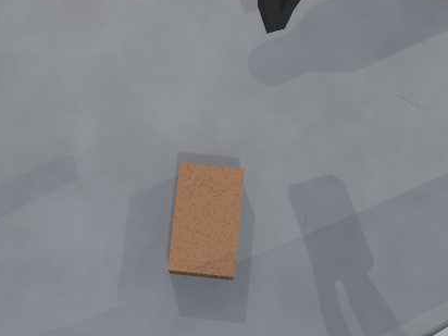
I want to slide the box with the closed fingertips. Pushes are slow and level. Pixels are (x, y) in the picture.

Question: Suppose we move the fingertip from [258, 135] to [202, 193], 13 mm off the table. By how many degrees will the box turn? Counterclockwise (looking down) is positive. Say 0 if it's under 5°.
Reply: 17
